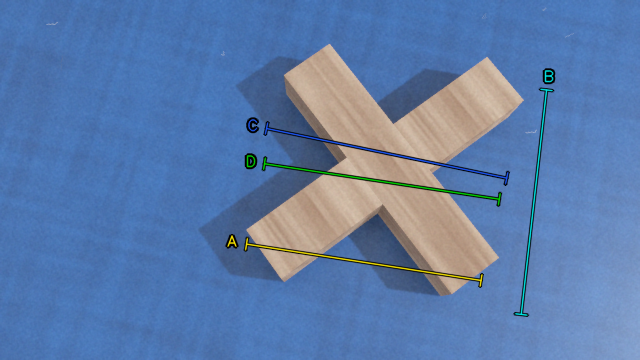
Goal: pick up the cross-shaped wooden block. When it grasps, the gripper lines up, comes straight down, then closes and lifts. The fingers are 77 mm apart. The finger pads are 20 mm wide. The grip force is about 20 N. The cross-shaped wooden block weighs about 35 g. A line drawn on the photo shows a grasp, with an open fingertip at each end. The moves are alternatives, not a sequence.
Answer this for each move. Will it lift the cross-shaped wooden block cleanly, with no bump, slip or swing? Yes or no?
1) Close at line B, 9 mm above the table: No
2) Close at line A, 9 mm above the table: No
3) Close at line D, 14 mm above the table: Yes
